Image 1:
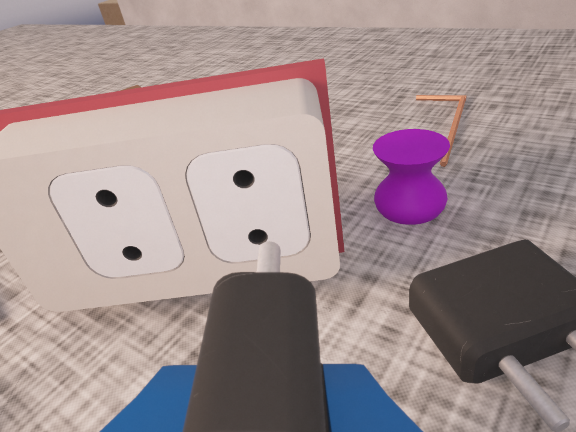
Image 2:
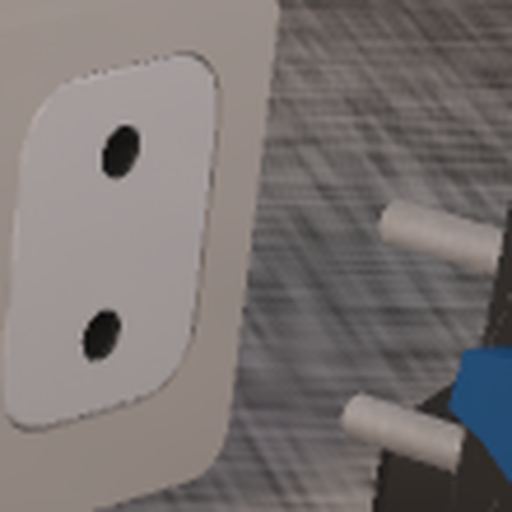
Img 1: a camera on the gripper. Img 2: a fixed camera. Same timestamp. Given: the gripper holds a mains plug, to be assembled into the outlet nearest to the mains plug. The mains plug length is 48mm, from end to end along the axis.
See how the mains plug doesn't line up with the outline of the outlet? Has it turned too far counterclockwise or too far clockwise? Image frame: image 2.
clockwise

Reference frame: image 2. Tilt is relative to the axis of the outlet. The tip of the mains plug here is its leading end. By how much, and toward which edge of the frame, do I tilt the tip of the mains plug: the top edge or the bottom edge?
2.7° toward the top edge

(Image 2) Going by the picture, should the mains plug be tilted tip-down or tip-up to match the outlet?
tip-up

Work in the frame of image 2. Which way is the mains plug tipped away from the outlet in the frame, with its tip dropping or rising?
dropping

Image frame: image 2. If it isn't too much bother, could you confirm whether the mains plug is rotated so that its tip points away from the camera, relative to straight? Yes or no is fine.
Yes

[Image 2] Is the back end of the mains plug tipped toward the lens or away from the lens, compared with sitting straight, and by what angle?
Toward the lens, 2.0°

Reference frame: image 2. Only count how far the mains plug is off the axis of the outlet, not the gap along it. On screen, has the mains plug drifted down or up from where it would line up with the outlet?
Up

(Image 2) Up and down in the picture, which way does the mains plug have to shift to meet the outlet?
Down

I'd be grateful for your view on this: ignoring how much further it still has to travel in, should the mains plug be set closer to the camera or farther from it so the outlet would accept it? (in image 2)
closer
